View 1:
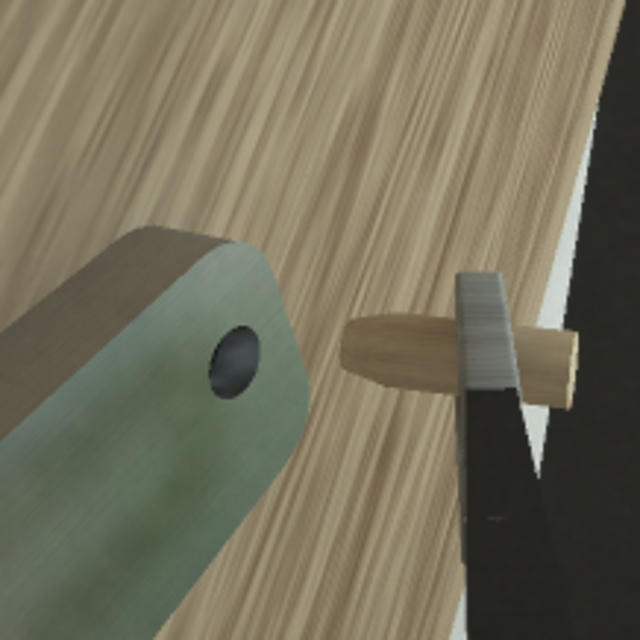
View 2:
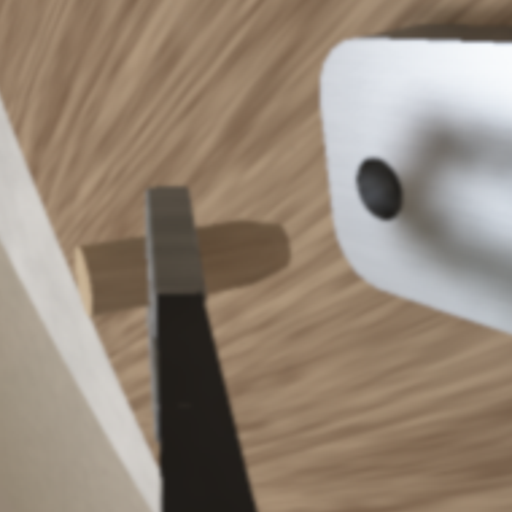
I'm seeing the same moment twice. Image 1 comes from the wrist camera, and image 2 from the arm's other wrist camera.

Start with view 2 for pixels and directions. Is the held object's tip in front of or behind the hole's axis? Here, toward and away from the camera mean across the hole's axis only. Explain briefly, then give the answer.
View 2: tip at (280, 246), hole at (379, 189)
View 1: tip at (348, 344), hole at (235, 362)
Let g be the gap along the axis, d the offset away from view 2's camera, and s the offset downward in view 2
s ≈ 3.0 mm
In view 2 it looks 20.2 mm out along the axis: 0.75 g + 0.66 d - 0.01 s = 20.2
In view 1 it looks -7.1 mm across the axis (down is positive): -0.98 d - 0.22 s = -7.1
Solving: g = 21.2 mm, d = 6.6 mm
So: Behind
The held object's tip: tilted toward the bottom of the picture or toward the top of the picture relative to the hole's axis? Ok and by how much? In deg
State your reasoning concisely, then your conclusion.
Tip at (280, 246)
30 mm back along its center line: (119, 275)
If it were straight, that would be at (136, 302)
The difference has a component of 31.2 px toward the top of the picture
At about 6.03 px/mm, that's 31.2 / 6.03 = 5.2 mm
Its tail end leans asin(5.2 / 30) = 10° that way, so its tip points toward the bottom of the picture
So: Down, 10 degrees
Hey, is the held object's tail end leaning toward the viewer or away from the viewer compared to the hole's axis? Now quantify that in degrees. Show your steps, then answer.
If it were straight, the held object would be seen about 57° from end-on
It's seen about 66° from end-on
Its tail end leans 66 - 57 = 9° away from the viewer, so its tip points toward the viewer
So: Away, 9 degrees
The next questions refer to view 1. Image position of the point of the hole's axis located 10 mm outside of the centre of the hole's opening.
(284, 374)
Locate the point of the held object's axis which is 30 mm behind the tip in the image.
(532, 365)
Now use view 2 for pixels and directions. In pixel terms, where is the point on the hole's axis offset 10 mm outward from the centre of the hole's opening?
(340, 204)
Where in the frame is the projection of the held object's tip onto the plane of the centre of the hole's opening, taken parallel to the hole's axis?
(364, 212)
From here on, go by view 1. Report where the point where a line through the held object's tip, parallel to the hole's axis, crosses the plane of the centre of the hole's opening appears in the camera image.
(243, 319)
